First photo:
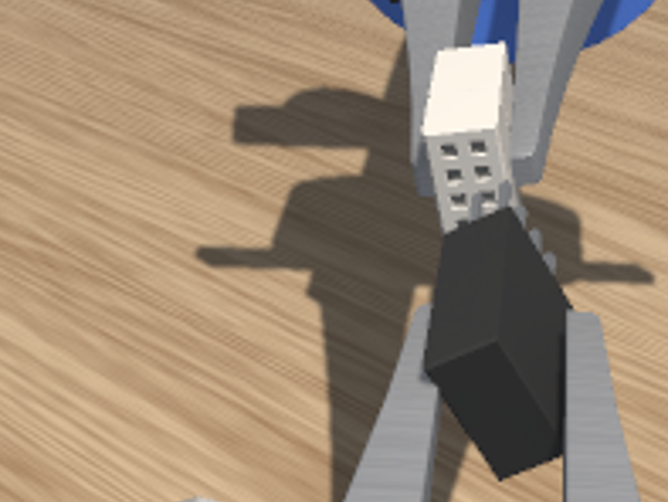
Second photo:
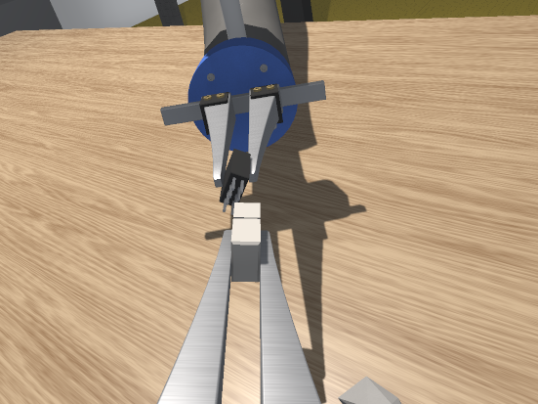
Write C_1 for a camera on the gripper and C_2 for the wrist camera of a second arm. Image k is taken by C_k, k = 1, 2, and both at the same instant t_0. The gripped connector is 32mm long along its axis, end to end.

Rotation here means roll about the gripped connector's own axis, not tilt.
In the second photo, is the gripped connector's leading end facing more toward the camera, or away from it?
toward

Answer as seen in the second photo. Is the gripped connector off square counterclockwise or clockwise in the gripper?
clockwise

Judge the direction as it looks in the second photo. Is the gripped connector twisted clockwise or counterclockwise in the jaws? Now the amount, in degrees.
clockwise, 30°
